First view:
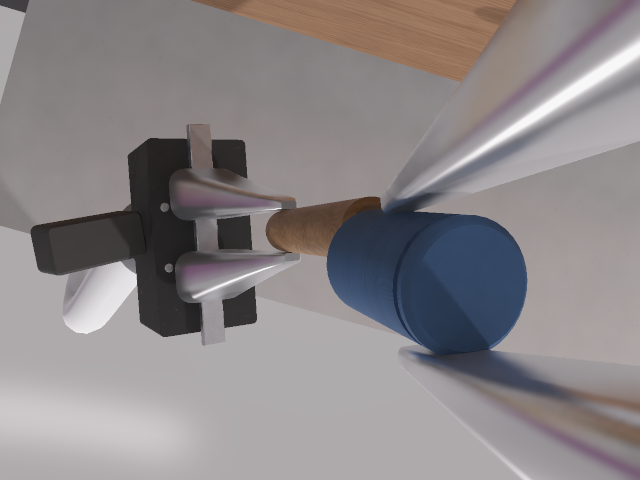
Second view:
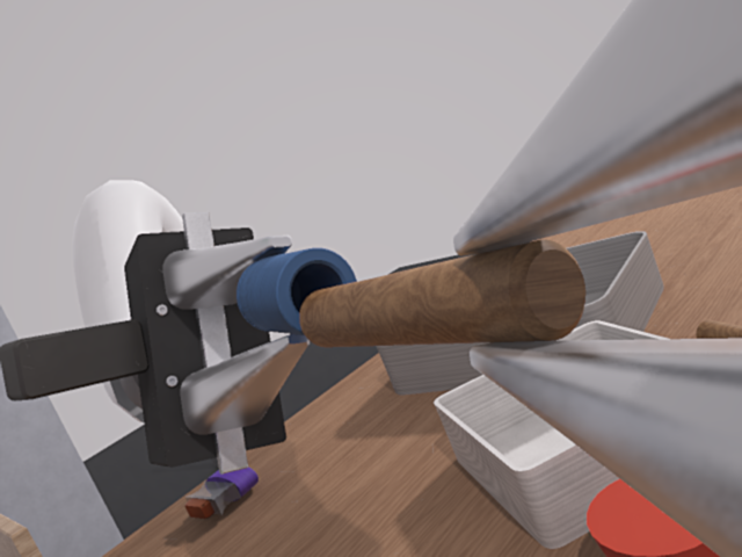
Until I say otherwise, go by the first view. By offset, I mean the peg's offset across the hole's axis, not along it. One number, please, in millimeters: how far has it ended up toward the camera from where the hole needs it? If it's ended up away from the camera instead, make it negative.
+1.8 mm
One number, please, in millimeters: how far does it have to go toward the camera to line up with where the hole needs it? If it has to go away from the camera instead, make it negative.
-1.8 mm
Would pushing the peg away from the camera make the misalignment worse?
No
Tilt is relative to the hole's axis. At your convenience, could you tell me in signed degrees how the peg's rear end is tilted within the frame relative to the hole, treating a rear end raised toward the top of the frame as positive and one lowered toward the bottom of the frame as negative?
-4°
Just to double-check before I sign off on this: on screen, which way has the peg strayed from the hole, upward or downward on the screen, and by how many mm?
Upward, 8.1 mm
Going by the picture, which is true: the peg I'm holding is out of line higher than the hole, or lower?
higher
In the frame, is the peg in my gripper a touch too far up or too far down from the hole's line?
up
